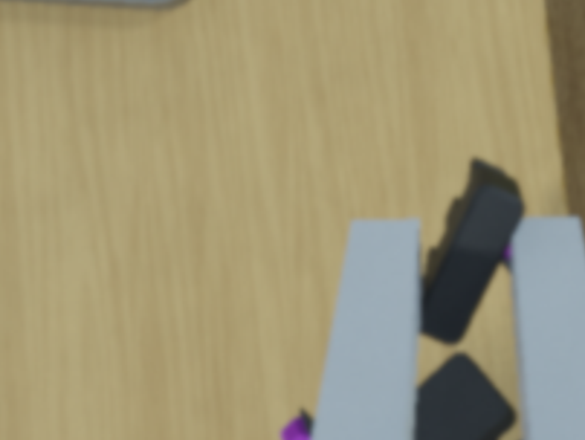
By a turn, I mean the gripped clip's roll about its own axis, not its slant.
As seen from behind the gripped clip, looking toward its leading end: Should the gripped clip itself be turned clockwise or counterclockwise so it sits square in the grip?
Counterclockwise

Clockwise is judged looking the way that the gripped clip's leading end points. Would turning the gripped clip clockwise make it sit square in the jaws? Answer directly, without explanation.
No

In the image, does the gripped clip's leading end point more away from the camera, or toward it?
Away

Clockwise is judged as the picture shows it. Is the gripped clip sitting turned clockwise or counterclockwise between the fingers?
Clockwise
